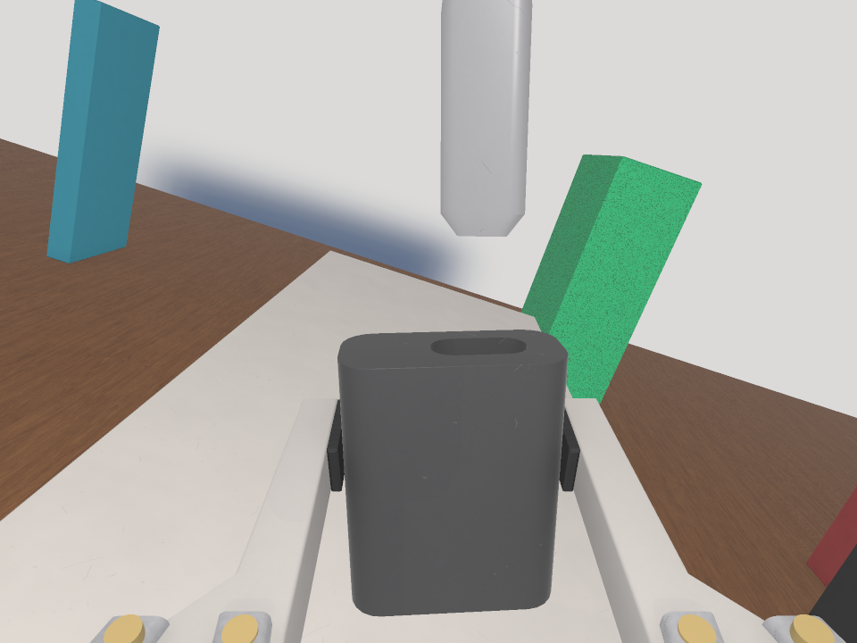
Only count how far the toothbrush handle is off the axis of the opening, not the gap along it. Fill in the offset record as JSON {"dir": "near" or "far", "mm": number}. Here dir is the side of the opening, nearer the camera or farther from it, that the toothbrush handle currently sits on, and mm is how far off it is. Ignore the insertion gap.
{"dir": "near", "mm": 2}

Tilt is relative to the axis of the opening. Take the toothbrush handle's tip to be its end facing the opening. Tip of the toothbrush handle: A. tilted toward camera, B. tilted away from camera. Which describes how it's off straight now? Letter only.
A

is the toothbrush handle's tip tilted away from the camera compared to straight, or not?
no

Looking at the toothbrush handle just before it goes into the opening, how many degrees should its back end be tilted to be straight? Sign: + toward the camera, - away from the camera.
+5°
